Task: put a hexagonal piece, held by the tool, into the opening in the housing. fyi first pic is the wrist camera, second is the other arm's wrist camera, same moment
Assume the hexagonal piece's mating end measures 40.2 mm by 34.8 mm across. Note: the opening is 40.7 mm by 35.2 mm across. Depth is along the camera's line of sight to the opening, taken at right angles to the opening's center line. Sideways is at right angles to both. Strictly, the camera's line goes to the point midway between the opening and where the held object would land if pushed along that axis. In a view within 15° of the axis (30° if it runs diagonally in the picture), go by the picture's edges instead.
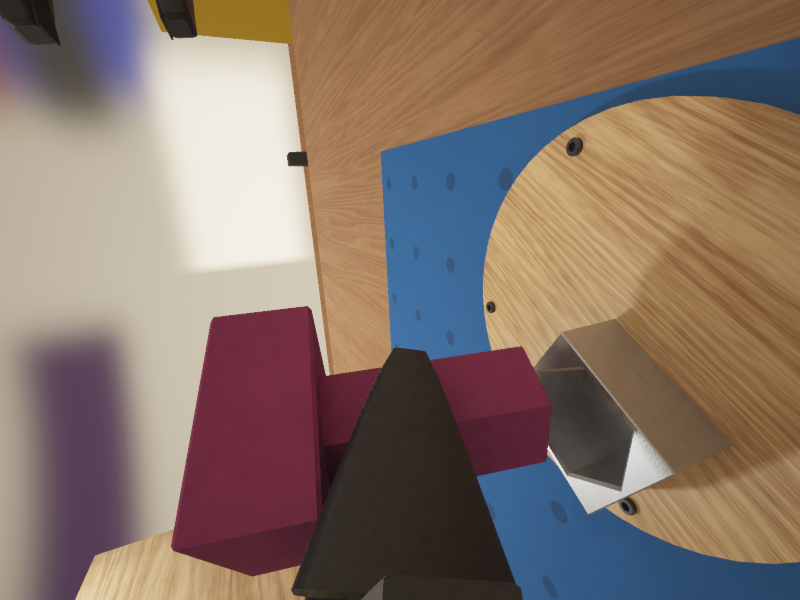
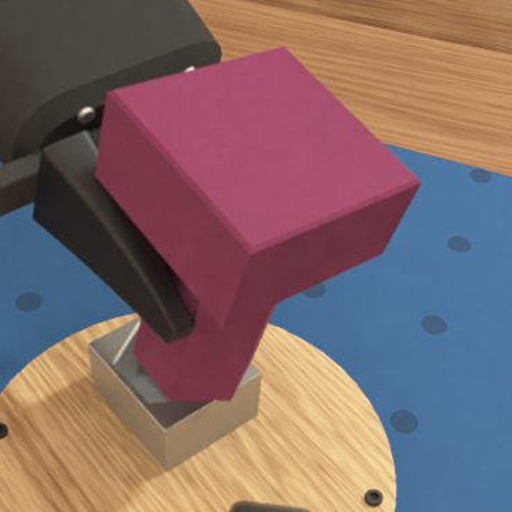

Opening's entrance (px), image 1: (574, 424)
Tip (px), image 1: (520, 399)
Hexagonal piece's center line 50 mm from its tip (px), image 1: (372, 425)
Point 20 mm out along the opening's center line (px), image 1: (526, 442)
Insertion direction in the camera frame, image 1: [0.92, -0.16, 0.36]
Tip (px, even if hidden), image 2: (193, 356)
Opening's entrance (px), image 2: (174, 357)
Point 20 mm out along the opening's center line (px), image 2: (172, 319)
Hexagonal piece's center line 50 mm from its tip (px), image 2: (229, 253)
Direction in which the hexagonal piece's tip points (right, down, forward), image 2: [-0.25, 0.57, 0.78]
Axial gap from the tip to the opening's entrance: 13.8 mm
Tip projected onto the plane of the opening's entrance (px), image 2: (193, 382)
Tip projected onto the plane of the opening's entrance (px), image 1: (552, 389)
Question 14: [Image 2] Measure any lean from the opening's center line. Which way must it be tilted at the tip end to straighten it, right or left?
right
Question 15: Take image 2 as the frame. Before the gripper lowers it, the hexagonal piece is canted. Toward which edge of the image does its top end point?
Right
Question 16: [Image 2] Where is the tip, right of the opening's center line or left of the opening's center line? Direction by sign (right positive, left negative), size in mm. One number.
+6.6
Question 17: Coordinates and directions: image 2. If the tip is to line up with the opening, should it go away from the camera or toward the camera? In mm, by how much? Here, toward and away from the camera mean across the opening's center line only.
Away, 10.9 mm
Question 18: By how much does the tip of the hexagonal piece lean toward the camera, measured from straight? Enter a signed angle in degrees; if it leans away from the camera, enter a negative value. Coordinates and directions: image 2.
-4°
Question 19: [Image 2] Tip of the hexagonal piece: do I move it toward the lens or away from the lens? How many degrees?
Toward the lens, 4°
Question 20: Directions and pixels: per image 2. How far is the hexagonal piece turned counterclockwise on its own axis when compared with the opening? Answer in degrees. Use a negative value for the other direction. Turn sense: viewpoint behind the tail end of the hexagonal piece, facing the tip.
0
